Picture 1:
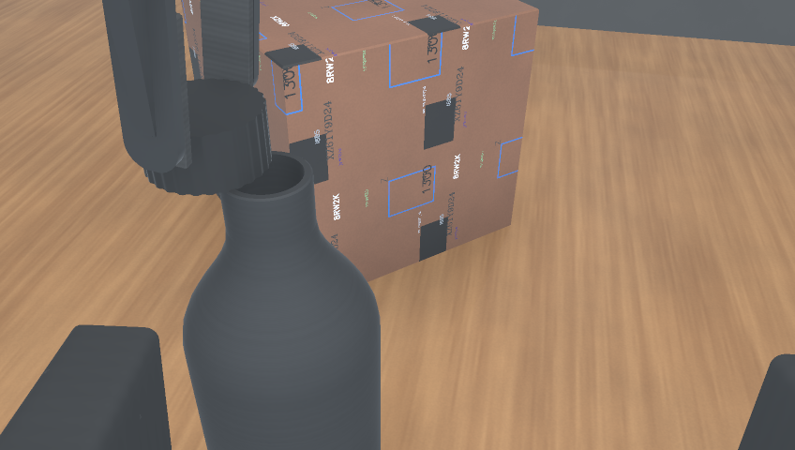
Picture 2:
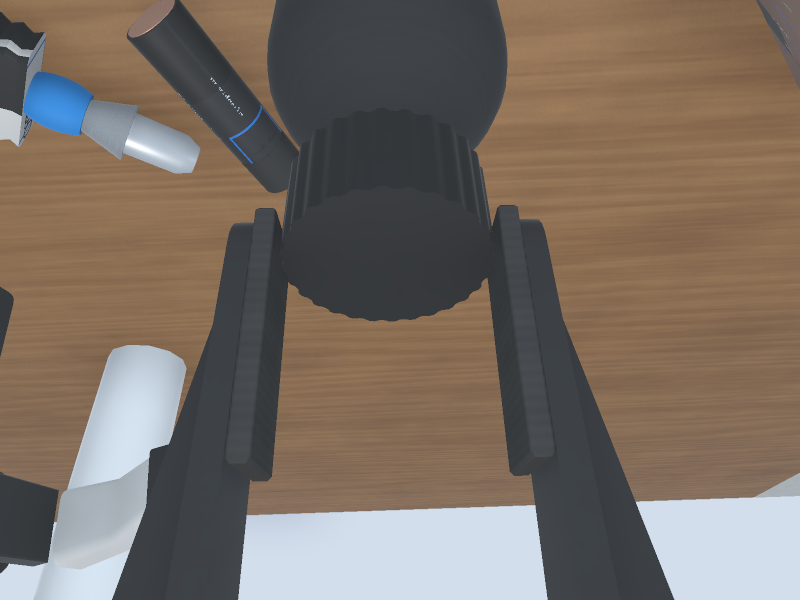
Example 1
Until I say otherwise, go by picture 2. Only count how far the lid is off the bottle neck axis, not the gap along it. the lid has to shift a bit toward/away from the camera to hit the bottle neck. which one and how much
away, 12.6 mm

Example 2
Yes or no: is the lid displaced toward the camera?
Yes
